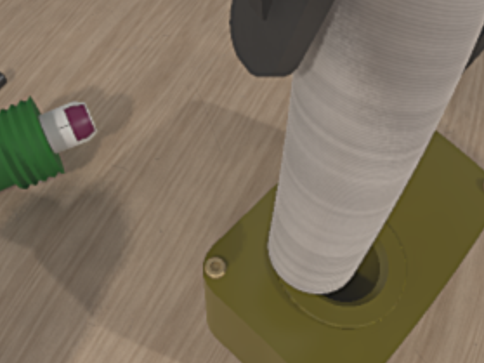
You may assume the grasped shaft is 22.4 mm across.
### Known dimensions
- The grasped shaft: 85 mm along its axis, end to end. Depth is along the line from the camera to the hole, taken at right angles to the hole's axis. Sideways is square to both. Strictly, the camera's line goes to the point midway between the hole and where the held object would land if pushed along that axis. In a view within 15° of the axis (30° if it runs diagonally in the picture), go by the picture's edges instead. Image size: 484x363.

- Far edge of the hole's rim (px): [356, 226]

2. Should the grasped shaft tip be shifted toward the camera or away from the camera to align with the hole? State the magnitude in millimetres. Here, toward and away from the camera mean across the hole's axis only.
Away, 10 mm
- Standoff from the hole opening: 15 mm
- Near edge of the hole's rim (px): [326, 293]
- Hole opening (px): [342, 258]
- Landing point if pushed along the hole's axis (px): [303, 273]
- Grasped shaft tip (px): [313, 249]
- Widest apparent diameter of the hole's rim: 86 px
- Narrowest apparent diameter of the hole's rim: 73 px
